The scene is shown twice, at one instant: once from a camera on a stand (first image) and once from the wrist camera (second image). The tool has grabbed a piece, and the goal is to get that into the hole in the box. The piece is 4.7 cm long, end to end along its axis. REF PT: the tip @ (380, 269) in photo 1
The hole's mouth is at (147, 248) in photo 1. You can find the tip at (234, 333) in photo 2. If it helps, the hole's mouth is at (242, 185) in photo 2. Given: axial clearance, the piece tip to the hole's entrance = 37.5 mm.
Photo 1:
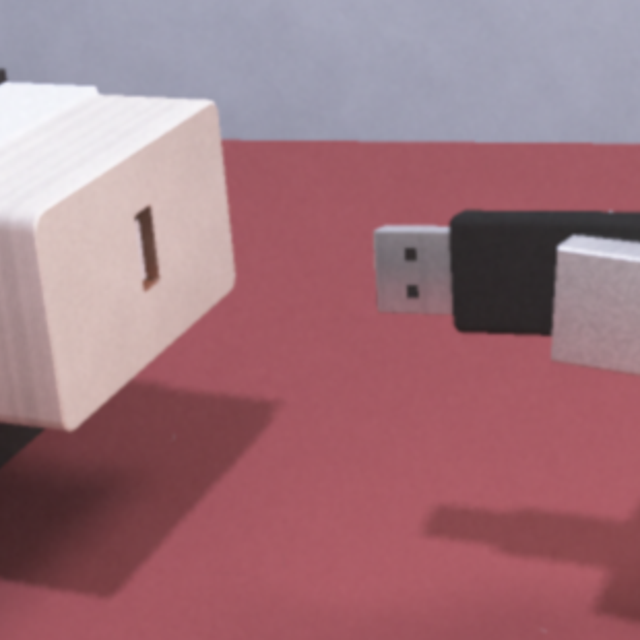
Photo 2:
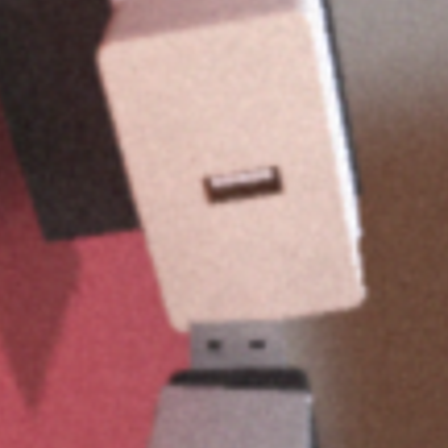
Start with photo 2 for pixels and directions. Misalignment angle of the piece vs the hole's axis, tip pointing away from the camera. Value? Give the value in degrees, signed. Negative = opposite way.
1
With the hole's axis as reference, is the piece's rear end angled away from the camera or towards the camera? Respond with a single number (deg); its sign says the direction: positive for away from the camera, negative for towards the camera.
-1
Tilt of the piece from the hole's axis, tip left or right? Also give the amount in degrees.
Left, 4°
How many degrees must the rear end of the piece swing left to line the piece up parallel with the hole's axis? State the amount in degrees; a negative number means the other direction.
4
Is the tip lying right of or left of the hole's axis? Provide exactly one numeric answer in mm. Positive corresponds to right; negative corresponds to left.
-0.3
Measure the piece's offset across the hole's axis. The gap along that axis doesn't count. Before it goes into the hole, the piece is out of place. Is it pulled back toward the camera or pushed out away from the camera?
Pushed out
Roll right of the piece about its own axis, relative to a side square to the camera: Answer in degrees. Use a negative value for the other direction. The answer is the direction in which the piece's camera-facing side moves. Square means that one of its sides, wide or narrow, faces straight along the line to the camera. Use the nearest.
3
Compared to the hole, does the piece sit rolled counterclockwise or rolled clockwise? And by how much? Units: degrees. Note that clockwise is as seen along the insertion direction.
Clockwise, 11°
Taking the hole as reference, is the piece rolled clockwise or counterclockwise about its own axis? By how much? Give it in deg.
Clockwise, 11°
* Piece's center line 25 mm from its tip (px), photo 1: (547, 273)
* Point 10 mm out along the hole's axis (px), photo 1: (206, 253)
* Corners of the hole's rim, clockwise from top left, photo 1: (133, 215), (150, 203), (160, 280), (143, 293)
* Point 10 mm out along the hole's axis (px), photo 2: (241, 217)
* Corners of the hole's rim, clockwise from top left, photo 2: (200, 177), (278, 165), (284, 193), (207, 205)
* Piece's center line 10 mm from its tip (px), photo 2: (237, 379)
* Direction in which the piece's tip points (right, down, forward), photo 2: [-0.09, -0.33, 0.94]
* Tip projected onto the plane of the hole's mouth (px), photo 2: (240, 192)
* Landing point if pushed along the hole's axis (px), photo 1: (151, 249)
